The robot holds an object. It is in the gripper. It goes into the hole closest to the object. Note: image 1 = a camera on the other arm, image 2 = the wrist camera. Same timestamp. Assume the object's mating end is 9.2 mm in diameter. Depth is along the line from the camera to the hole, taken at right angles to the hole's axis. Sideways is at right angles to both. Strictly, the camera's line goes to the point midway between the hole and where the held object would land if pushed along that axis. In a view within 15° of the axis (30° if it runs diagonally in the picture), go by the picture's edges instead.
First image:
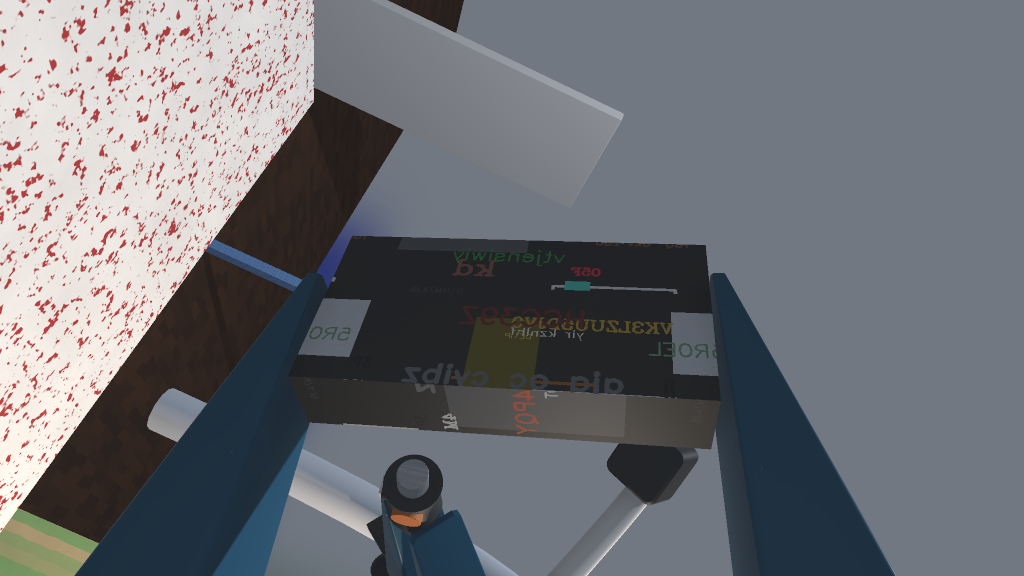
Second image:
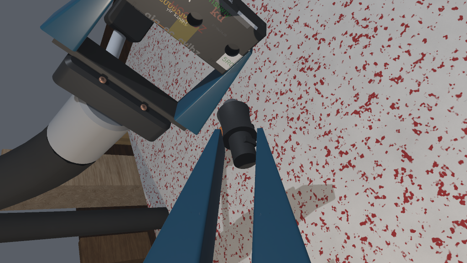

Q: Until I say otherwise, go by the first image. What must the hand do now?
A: Swing the object's rear end 5.0° to the right and 13.8° nearer to the camera, pivoting on its leading end. Move the object 4.1 mm nearer to the camera. Then push it straight in.

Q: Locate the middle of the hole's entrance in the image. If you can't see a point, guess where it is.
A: (377, 355)

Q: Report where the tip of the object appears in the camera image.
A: (412, 474)

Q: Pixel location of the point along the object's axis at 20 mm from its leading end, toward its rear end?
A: (414, 498)

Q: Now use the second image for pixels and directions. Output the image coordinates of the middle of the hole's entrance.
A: (232, 50)

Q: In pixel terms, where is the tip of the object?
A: (231, 105)

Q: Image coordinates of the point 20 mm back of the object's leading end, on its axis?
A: (238, 131)

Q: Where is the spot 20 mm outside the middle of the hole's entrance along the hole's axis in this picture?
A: (229, 68)

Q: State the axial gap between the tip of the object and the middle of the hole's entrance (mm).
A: 54.3 mm

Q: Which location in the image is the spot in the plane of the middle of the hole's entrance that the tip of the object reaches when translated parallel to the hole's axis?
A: (238, 48)

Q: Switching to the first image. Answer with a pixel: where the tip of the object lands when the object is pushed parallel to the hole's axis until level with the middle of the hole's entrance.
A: (372, 343)
